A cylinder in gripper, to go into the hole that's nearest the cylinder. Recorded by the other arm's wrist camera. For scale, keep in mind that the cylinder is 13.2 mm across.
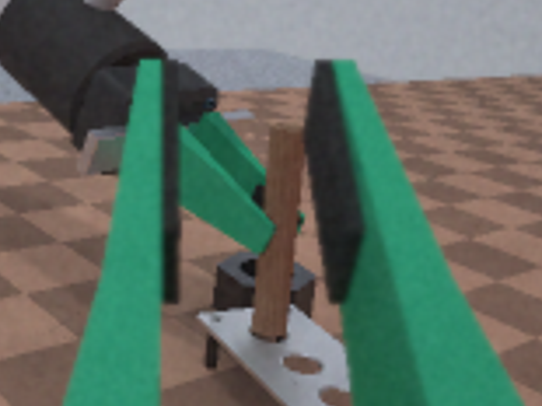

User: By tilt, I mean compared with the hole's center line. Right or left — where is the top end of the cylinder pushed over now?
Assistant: It is pushed over to the left.

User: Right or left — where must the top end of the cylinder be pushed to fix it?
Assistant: It must be pushed to the right.

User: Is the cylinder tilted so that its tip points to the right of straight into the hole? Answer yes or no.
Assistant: yes
